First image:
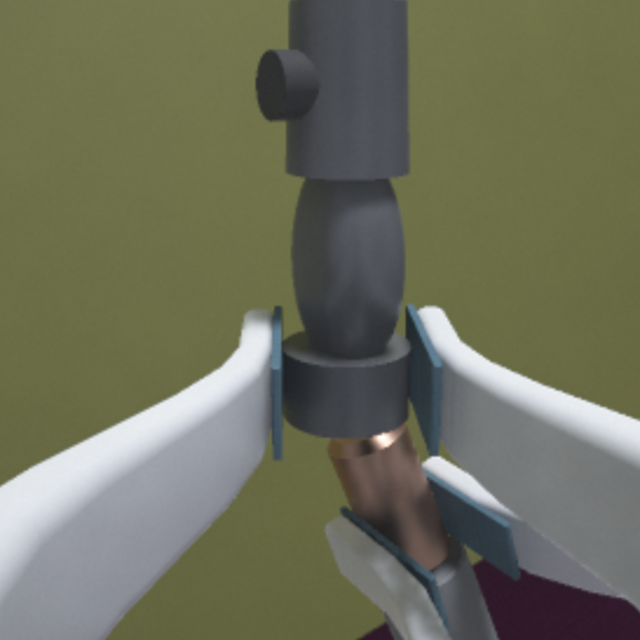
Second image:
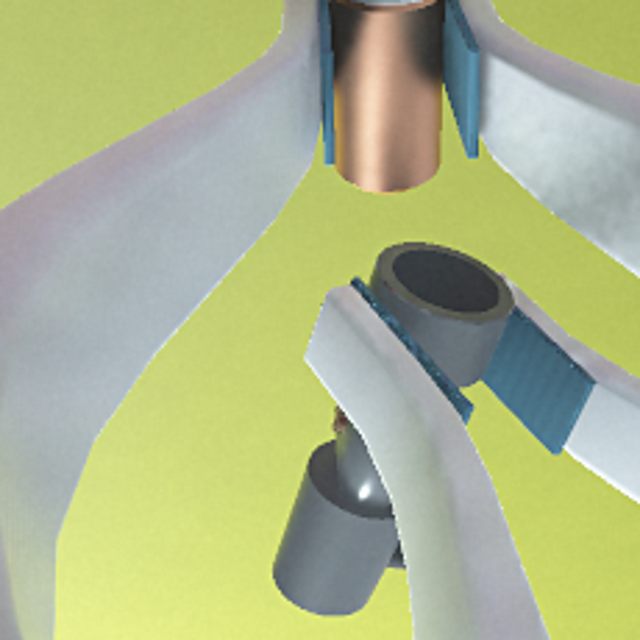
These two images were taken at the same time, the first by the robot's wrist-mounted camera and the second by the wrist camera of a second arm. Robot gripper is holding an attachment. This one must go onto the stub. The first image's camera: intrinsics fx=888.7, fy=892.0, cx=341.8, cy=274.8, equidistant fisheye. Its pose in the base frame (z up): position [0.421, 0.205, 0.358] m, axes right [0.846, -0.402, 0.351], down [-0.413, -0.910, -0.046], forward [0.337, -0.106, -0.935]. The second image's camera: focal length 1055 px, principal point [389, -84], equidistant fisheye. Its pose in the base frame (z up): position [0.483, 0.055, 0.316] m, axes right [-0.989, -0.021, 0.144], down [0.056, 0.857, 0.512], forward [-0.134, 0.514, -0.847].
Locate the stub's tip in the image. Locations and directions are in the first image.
[362, 426]

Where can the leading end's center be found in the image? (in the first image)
[346, 413]

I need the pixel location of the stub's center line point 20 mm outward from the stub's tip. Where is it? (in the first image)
[323, 327]

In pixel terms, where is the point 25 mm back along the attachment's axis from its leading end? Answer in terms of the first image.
[346, 261]

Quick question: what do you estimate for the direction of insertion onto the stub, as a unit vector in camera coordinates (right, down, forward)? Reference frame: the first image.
[0.34, 0.91, 0.25]

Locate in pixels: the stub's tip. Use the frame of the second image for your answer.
[387, 171]

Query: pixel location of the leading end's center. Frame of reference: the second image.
[446, 280]

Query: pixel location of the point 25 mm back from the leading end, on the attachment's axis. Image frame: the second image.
[392, 413]

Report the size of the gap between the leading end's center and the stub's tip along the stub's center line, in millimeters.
10 mm

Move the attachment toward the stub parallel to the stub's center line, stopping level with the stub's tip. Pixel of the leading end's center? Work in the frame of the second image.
[448, 225]

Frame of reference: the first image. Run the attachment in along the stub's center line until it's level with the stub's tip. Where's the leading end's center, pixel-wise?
[366, 464]

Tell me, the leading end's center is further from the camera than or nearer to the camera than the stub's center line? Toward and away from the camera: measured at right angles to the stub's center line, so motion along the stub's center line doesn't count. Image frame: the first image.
nearer

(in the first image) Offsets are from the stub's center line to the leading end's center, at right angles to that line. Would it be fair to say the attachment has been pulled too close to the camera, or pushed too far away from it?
pulled

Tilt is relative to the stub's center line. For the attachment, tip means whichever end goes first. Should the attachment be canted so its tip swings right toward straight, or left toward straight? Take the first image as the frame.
Right

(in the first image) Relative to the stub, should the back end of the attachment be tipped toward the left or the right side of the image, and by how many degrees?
Toward the left side, 20 degrees
